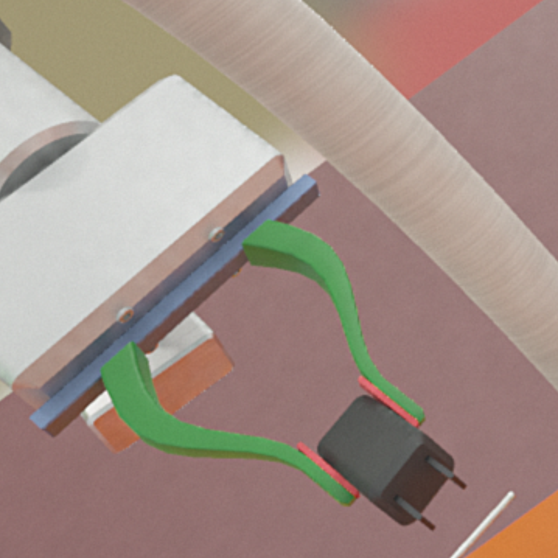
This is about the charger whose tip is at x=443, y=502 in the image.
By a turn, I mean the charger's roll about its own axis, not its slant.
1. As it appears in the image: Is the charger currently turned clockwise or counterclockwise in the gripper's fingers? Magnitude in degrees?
Counterclockwise, 6°
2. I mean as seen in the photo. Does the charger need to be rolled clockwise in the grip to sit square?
Yes
